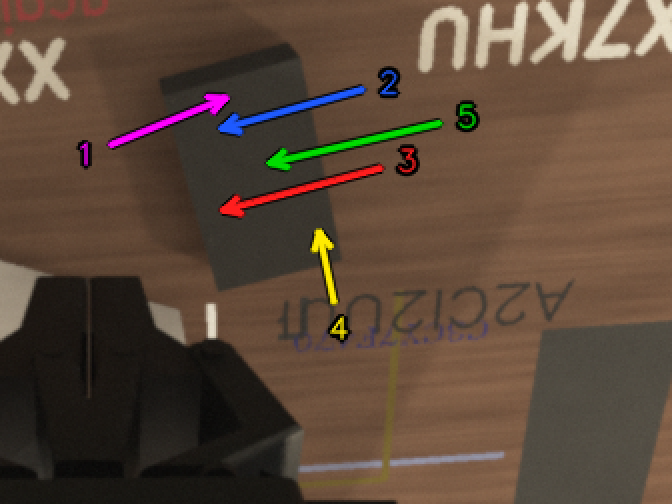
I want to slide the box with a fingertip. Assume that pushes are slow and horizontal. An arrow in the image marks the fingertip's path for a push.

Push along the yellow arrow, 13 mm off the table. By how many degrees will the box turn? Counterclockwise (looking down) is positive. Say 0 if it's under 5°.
8
